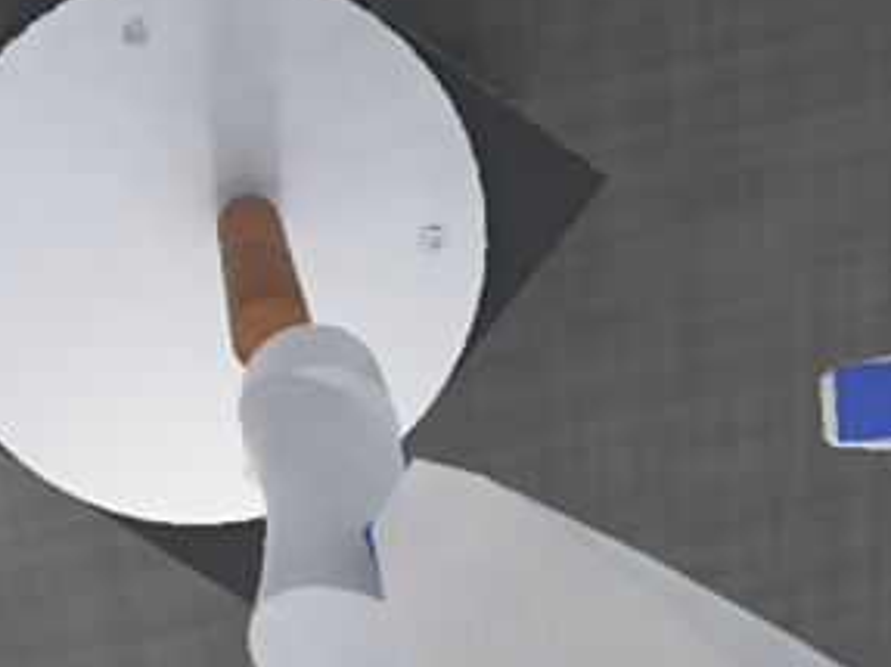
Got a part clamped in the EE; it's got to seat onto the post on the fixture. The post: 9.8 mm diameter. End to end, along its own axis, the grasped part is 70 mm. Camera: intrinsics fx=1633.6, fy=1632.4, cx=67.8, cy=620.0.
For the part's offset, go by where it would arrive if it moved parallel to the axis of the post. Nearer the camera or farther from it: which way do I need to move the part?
Nearer the camera.
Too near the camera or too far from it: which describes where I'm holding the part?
Too far from it.
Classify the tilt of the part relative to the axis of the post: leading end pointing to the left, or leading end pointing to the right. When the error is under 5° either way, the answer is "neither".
neither
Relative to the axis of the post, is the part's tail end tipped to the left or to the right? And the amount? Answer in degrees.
left, 1°
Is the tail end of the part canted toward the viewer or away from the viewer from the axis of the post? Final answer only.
toward
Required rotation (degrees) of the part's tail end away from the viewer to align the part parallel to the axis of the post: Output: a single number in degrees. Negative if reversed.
+2
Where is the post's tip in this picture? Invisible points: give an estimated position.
(272, 337)
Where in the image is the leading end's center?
(311, 393)
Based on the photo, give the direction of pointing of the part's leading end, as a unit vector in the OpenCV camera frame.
[0.08, -0.41, 0.91]
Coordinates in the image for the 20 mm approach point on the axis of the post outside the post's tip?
(283, 390)
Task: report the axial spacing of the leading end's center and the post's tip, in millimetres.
19.2 mm
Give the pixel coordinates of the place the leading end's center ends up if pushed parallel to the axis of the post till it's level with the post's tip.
(298, 342)
